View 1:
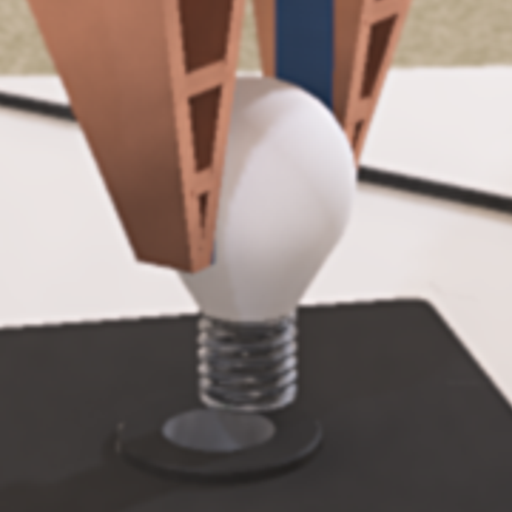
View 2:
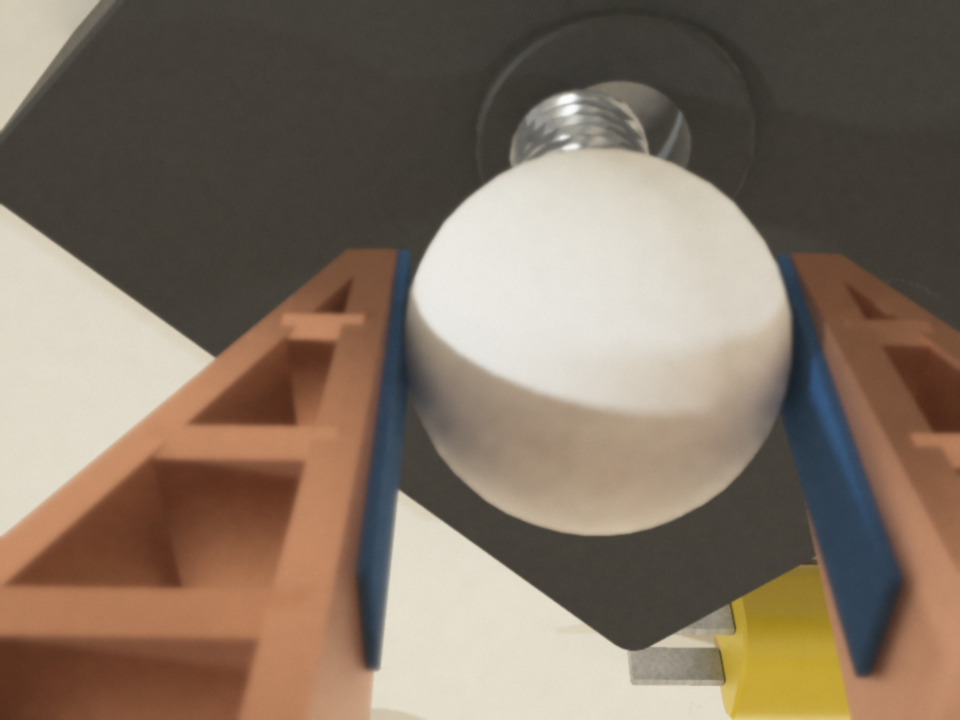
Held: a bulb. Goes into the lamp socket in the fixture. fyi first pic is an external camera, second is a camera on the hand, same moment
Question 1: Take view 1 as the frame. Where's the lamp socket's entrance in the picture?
[218, 429]
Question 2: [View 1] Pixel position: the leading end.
[247, 397]
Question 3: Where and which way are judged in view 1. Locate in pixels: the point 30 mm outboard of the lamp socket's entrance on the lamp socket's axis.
[216, 194]
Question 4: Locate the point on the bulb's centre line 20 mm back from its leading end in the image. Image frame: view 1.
[247, 241]
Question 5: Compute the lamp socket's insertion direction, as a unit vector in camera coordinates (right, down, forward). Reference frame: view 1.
[0.00, 0.95, 0.31]
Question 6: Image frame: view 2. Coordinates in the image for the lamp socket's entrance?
[614, 151]
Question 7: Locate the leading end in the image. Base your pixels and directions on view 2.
[579, 149]
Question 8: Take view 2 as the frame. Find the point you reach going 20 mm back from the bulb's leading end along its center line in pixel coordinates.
[589, 282]
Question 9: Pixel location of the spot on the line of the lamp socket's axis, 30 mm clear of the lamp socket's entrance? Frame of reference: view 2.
[647, 359]
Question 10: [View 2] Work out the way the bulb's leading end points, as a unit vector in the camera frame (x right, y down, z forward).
[0.03, -0.62, 0.78]
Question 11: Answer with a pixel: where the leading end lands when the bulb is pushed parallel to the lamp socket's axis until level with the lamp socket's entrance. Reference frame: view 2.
[577, 131]
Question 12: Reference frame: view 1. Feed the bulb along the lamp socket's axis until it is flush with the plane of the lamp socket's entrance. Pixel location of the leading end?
[247, 423]
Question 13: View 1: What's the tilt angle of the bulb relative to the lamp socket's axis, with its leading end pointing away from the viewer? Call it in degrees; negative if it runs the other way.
-0.6
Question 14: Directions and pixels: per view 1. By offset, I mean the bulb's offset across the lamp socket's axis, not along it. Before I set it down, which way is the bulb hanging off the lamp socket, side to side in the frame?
Right
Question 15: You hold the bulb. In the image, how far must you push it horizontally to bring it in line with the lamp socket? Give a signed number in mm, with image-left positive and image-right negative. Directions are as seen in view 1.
+4 mm
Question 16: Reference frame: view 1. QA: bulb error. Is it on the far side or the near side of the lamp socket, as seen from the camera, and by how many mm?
Far side, 2 mm
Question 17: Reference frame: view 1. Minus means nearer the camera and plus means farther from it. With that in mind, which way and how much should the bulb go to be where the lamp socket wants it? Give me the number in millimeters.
-2 mm
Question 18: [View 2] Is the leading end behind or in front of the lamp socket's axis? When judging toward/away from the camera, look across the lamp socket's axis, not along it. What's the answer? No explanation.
In front
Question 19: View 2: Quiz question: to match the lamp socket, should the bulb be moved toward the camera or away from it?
Away from it
